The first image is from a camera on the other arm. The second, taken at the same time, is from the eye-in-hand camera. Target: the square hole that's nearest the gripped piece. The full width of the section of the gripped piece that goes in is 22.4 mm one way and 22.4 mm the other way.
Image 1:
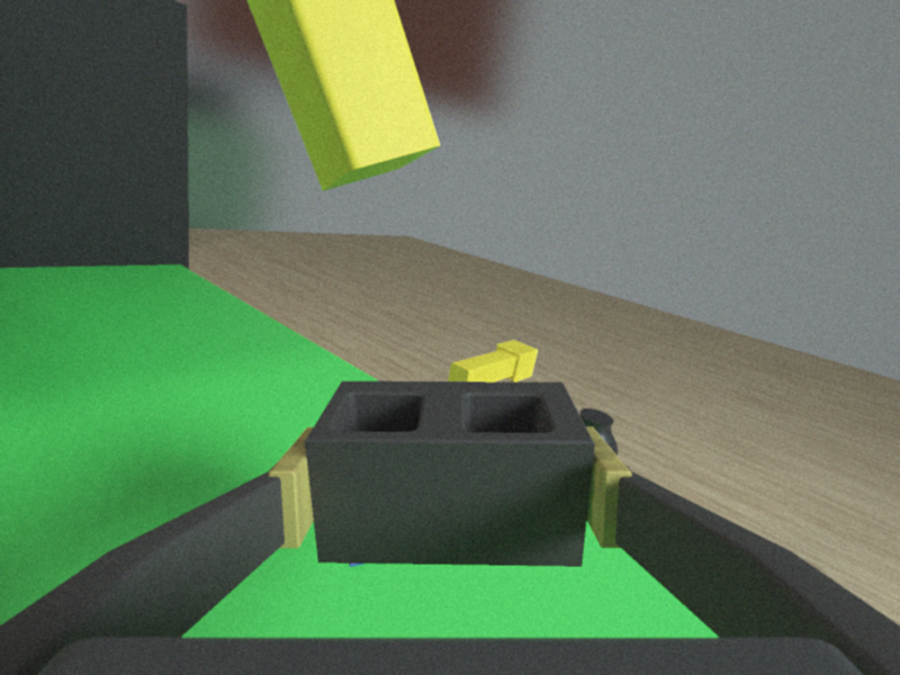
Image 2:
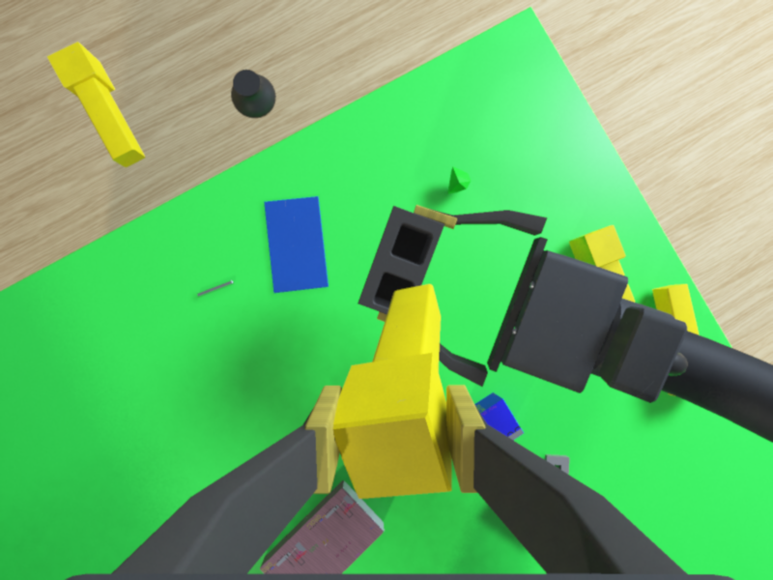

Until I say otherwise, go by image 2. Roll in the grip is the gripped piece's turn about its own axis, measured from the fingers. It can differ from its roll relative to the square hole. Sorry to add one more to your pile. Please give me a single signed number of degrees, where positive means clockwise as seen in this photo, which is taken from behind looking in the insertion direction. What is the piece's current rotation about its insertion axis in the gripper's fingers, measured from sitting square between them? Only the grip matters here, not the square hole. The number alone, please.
-15
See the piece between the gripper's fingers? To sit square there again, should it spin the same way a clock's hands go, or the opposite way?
It should spin the same way as a clock's hands, by 15°.
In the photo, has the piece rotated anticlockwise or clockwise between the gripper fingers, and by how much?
It has rotated 15° anticlockwise between the fingers.
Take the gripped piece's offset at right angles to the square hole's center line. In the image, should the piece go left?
Yes
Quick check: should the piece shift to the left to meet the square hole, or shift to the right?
It should shift to the left.
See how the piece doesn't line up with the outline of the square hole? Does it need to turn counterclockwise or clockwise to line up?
clockwise
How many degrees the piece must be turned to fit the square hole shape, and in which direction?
35° clockwise
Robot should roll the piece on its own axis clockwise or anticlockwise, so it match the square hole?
clockwise
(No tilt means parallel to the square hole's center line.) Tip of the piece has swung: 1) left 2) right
2
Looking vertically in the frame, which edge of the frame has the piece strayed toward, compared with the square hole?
The top edge
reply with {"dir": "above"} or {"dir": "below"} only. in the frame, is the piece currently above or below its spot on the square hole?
{"dir": "above"}
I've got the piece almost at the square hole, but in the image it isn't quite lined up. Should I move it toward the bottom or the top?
bottom
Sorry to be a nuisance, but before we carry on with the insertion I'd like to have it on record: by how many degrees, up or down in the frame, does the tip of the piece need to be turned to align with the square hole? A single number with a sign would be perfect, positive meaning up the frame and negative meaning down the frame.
-17°
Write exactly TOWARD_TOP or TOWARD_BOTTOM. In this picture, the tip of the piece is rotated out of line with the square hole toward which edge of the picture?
TOWARD_TOP
